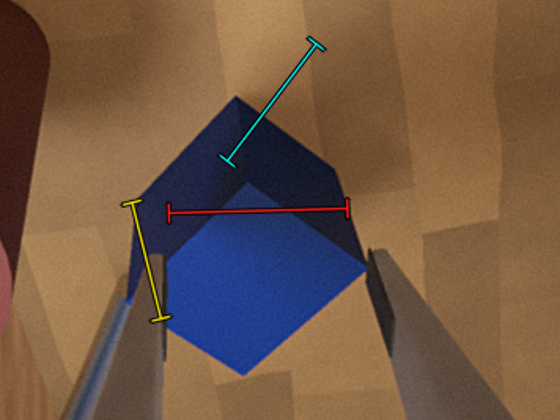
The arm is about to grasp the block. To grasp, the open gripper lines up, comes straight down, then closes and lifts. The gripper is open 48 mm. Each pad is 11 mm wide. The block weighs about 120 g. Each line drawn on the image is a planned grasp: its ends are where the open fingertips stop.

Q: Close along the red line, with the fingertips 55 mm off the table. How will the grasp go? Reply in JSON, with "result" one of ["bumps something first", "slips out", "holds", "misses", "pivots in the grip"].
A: {"result": "misses"}
